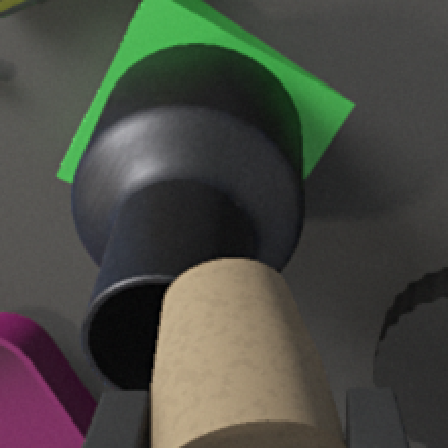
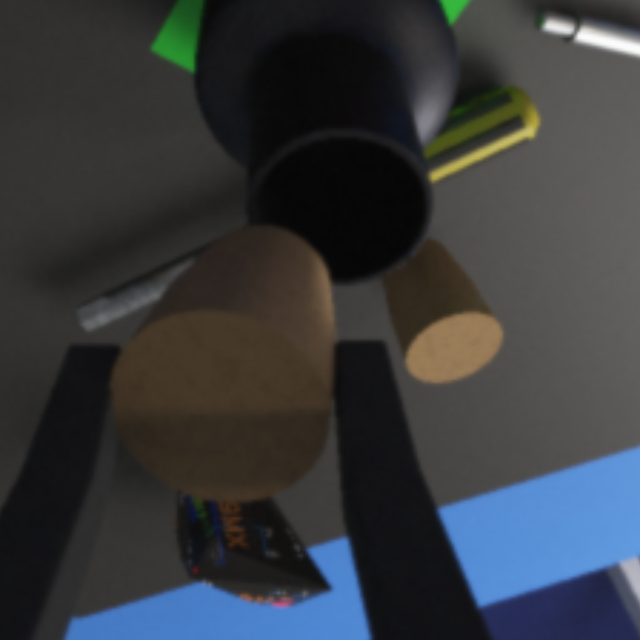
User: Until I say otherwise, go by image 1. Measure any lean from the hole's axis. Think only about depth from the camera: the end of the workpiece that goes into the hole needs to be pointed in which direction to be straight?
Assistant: Away from the camera
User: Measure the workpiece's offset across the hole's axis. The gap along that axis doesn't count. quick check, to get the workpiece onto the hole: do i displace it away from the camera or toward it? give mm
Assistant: away from the camera, 14.7 mm
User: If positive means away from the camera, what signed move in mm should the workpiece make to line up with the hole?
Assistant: +14.7 mm
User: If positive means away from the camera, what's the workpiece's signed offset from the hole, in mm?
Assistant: -14.7 mm
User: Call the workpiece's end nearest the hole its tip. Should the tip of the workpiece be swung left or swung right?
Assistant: It should be swung right.
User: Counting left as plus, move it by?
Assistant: 10.8 mm
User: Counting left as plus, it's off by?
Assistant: -10.8 mm
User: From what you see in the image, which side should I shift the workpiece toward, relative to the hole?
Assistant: The left
